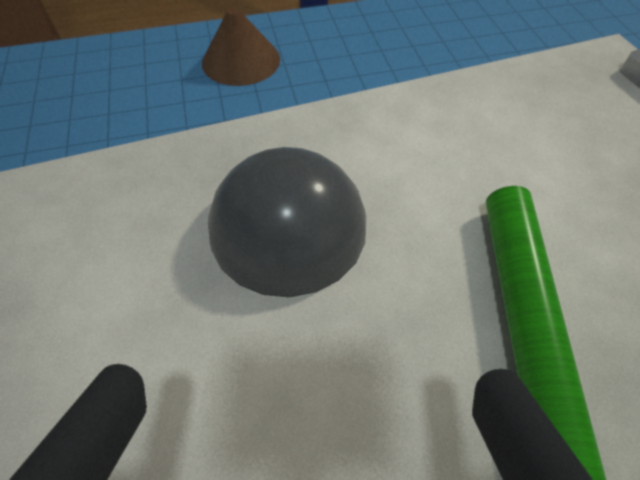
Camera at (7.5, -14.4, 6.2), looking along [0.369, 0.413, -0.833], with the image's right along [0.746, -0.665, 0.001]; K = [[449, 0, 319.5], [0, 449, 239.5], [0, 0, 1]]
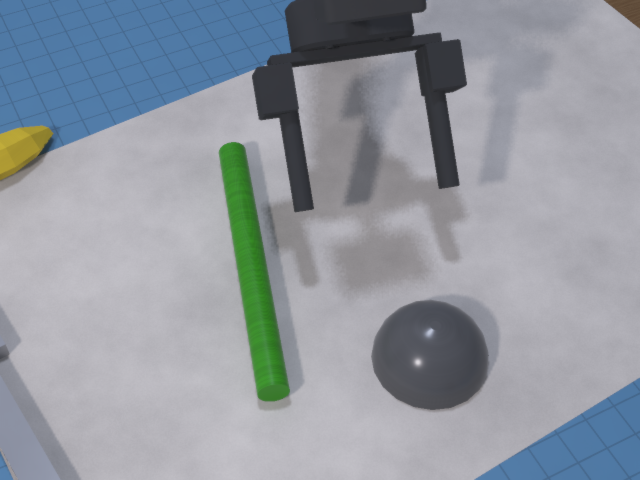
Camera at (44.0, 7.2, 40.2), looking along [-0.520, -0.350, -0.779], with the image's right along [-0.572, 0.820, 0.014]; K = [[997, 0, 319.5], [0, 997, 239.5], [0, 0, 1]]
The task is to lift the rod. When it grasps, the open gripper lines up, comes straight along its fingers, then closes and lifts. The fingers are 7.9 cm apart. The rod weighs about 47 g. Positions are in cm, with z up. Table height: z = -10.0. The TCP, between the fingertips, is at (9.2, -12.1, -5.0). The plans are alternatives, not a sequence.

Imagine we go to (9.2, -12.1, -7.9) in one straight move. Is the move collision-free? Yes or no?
Yes

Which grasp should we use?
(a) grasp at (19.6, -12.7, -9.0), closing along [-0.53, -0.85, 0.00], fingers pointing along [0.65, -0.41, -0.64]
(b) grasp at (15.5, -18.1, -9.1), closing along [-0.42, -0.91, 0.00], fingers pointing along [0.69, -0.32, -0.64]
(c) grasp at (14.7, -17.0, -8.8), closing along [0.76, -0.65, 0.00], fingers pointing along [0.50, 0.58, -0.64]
(c)

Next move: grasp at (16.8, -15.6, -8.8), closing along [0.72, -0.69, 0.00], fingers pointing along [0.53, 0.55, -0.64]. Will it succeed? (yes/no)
yes

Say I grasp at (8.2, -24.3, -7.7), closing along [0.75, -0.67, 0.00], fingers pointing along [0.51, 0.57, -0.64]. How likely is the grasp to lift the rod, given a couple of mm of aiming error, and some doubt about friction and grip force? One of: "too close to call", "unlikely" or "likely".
unlikely

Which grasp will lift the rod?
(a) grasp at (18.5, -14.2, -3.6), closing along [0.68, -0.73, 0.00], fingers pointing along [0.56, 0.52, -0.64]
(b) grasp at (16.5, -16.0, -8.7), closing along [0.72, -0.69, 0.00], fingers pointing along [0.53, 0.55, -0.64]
(b)

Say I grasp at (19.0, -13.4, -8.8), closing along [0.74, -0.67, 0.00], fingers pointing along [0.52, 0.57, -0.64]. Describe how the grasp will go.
It's held firmly, and lifts cleanly.

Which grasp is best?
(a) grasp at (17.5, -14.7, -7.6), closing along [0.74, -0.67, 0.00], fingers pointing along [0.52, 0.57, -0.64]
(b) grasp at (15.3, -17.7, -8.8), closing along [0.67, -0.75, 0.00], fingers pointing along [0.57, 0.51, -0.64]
(b)

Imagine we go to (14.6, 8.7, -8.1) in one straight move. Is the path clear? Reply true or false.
false

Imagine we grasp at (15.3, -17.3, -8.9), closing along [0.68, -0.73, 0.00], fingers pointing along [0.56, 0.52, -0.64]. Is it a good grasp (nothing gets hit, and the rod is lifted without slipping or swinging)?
Yes.

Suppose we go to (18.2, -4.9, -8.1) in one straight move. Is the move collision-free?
No.
